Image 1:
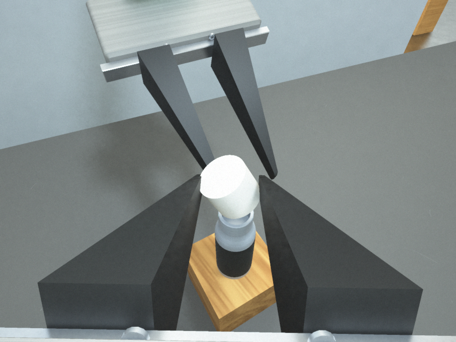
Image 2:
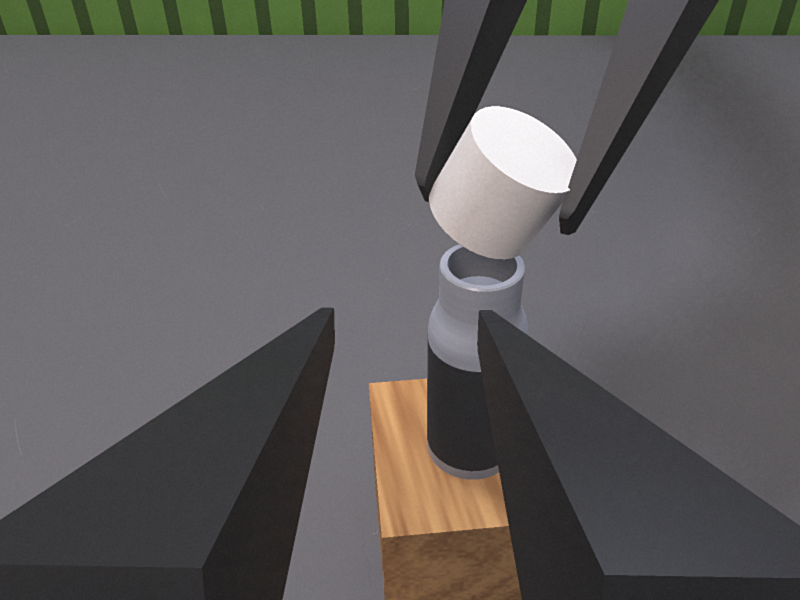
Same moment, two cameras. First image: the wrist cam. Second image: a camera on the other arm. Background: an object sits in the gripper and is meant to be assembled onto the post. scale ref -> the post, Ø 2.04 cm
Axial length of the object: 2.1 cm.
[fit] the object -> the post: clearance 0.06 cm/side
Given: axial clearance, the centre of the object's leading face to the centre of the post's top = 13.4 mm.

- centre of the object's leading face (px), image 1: (238, 197)
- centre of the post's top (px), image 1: (236, 212)
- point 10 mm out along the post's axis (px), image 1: (236, 202)
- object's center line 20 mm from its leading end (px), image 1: (222, 177)
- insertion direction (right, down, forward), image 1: [0.00, 0.65, 0.76]
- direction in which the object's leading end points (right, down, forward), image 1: [0.43, 0.57, 0.70]
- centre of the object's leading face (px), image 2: (479, 216)
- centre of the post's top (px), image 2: (482, 263)
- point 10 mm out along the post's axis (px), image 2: (484, 229)
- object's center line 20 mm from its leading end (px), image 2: (523, 151)
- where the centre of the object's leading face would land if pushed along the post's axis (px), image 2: (476, 263)
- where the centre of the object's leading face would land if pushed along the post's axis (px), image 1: (238, 211)
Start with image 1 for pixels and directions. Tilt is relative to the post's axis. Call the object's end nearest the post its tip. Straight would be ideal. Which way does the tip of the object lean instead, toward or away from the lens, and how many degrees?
Away from the lens, 3°
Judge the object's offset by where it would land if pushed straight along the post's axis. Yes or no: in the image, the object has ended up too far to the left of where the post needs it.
No
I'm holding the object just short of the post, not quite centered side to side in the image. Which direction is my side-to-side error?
Rightward.
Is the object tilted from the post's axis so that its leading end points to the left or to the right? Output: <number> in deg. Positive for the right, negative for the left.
+25
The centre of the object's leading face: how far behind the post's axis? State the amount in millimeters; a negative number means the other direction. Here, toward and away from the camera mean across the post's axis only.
+1
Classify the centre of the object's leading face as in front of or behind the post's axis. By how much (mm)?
behind, 1 mm
